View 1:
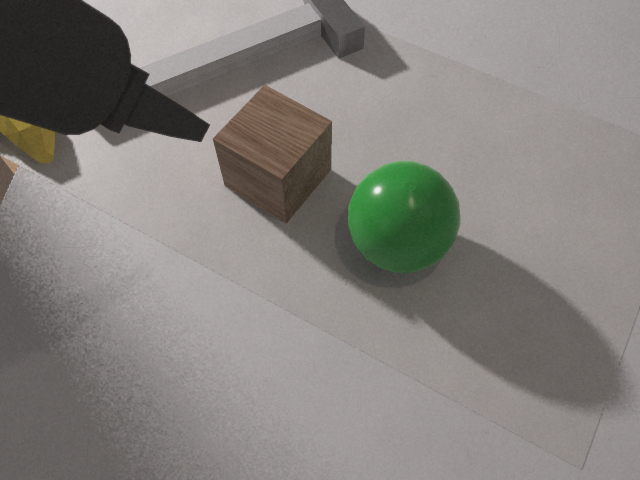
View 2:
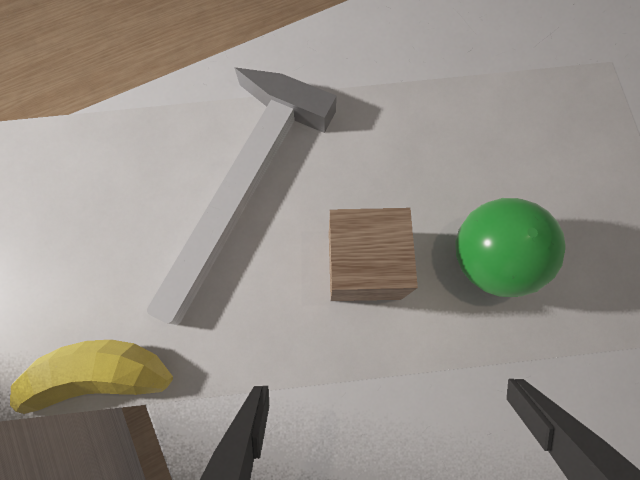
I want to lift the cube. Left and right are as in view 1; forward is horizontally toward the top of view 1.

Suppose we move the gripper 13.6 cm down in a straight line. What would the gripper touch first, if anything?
Nothing
